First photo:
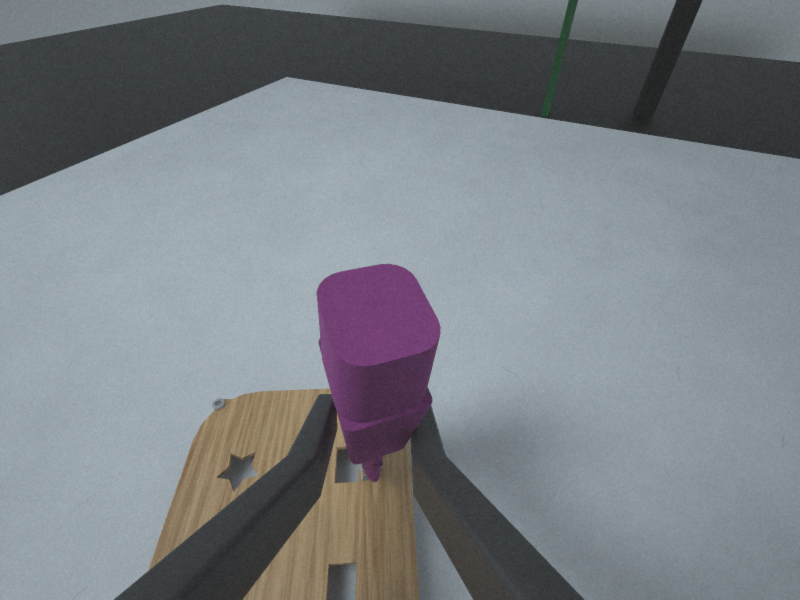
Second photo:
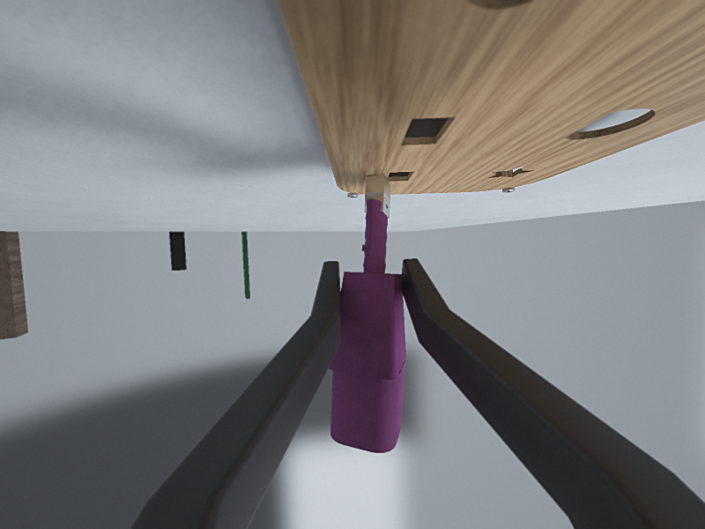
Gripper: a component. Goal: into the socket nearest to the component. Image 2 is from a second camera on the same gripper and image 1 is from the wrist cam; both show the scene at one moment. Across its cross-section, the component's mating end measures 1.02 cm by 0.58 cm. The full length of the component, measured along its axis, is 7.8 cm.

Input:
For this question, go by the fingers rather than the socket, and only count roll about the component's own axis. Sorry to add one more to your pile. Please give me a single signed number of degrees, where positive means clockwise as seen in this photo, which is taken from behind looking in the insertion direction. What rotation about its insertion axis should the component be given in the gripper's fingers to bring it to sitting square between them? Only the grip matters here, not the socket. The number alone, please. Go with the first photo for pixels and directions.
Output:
19.9
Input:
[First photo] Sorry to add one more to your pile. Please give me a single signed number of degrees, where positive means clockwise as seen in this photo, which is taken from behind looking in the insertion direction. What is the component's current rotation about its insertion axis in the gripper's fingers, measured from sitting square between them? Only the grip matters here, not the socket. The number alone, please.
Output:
-19.9
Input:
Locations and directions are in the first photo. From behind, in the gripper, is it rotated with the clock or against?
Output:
against
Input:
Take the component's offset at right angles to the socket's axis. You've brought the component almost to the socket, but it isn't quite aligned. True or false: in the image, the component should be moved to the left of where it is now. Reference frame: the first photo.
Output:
True
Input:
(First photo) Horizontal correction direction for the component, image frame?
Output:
left
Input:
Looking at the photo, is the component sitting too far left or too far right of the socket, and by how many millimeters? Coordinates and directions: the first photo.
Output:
Too far right, 6.3 mm
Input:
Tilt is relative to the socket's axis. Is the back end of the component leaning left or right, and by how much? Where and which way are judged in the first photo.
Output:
Right, 3.5°
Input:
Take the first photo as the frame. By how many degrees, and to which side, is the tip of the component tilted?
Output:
3.5° to the left
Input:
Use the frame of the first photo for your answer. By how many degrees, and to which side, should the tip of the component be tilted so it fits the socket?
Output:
3.5° to the right
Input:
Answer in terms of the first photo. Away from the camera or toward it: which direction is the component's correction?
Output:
Away from the camera.
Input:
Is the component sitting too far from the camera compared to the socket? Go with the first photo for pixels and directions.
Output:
No
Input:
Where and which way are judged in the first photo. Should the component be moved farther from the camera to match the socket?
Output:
Yes
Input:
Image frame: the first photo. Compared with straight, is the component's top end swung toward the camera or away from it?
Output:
The top end is swung toward the camera.
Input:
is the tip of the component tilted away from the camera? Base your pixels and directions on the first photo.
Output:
yes
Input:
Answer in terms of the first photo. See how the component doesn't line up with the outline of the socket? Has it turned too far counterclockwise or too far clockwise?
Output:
counterclockwise
